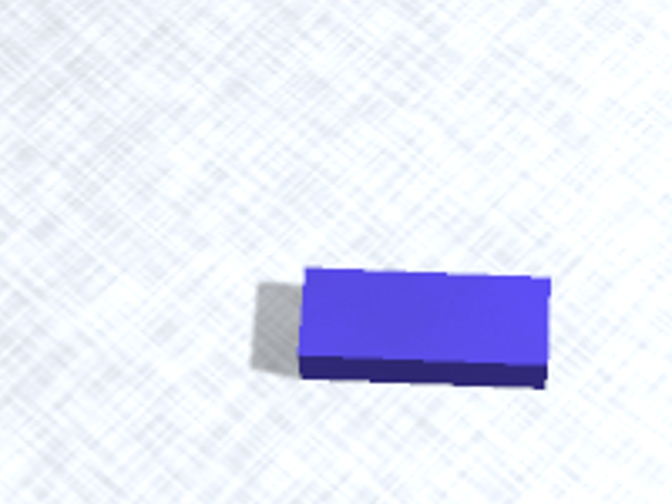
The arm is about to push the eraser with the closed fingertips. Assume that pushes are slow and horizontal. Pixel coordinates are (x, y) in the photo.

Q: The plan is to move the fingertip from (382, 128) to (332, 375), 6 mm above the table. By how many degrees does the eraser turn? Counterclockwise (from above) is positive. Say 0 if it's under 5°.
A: 46
